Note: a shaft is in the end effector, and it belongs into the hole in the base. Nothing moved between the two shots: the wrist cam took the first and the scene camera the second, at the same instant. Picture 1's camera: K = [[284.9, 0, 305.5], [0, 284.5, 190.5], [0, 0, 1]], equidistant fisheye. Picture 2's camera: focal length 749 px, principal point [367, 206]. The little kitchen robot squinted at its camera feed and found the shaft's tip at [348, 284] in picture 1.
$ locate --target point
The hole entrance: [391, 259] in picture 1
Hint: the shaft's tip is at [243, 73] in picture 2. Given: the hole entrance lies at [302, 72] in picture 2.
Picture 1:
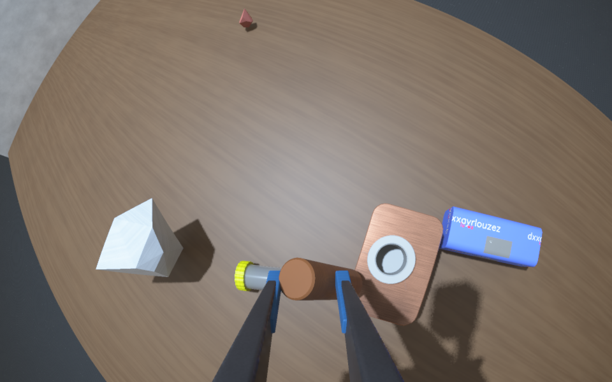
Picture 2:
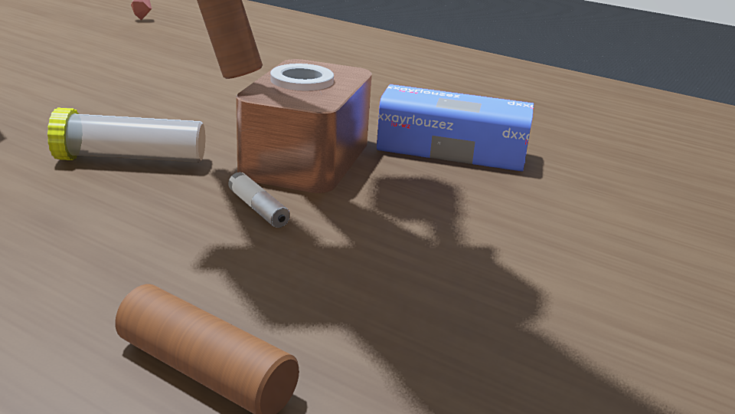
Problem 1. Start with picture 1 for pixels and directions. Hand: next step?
Tilt the shaft's rear end 19 deg to the right and 8 deg toward the bottom of the picture, pivoting on its tip. Move the shaft 29.9 mm to the right and 15.9 mm toward the top of the picture. Then slide it straight in.
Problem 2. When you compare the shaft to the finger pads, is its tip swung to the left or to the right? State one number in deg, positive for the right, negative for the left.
31
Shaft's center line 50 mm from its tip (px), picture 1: [311, 280]
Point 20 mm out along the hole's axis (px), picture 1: [393, 260]
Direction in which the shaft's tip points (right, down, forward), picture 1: [0.52, 0.32, 0.79]
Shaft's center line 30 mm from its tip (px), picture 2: [224, 15]
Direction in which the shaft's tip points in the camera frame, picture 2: [0.27, 0.91, 0.33]
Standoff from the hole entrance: 3.5 mm
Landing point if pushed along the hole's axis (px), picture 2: [243, 79]
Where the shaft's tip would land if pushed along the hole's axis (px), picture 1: [348, 283]
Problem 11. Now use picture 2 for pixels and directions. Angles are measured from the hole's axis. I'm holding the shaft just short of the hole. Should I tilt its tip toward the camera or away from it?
Away from the camera.
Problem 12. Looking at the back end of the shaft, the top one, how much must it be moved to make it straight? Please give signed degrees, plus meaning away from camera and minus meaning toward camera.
-9°
